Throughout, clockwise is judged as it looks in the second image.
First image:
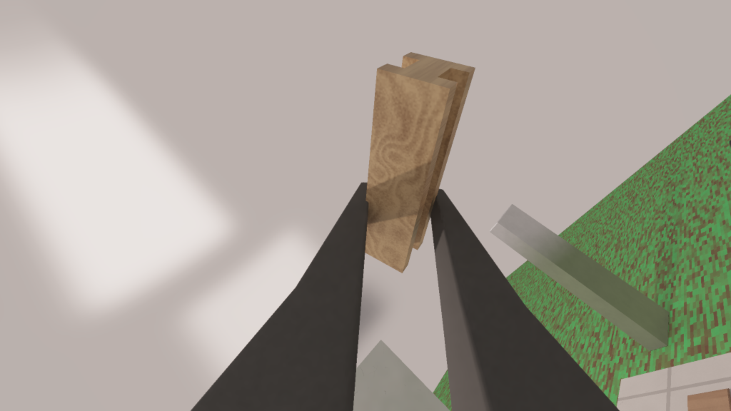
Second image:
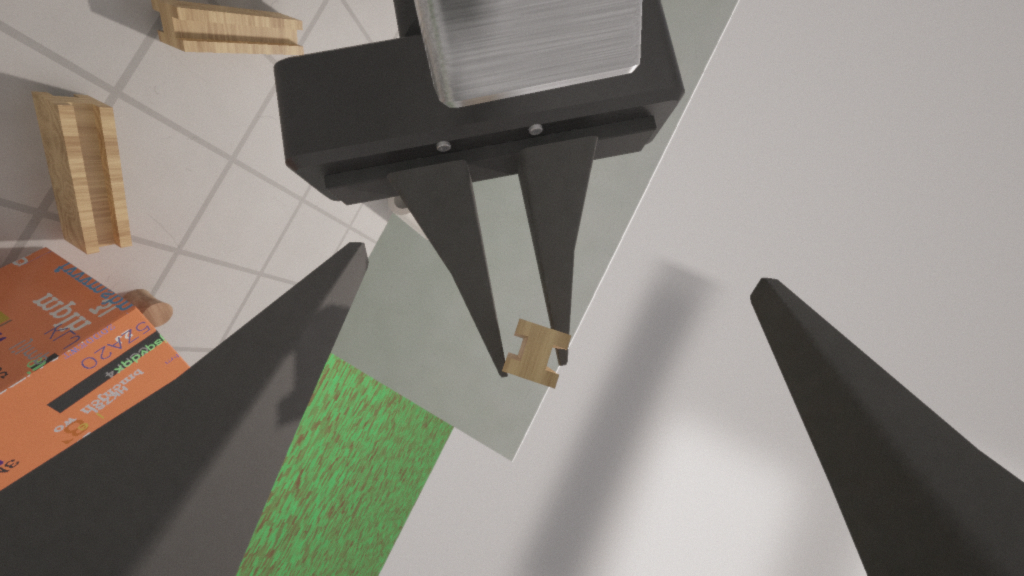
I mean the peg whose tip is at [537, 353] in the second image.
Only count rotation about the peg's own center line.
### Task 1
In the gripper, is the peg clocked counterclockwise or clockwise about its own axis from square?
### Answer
clockwise
